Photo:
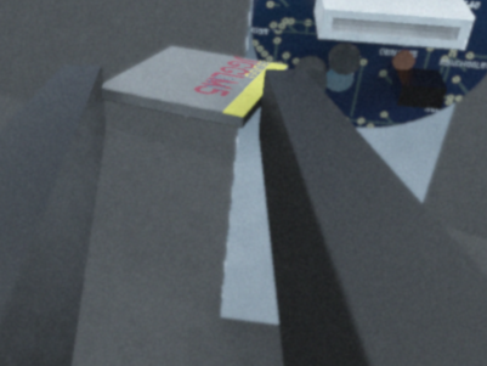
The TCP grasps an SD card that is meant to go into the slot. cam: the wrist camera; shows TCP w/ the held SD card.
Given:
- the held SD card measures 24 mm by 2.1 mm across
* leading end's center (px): [227, 60]
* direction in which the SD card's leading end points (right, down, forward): [0.37, -0.28, 0.89]
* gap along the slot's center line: 9 mm
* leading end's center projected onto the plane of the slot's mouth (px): [230, 38]
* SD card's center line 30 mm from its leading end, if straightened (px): [216, 152]
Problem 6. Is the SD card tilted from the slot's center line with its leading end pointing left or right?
right
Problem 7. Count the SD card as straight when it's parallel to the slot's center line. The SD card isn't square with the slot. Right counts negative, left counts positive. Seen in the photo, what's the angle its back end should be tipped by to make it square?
-10°
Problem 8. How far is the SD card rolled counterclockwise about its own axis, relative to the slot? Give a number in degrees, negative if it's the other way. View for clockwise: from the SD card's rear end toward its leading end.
1
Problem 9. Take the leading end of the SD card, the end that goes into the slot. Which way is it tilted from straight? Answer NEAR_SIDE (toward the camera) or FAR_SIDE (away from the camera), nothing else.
FAR_SIDE
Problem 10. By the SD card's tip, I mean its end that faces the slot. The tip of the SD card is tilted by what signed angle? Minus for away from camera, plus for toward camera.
-18°
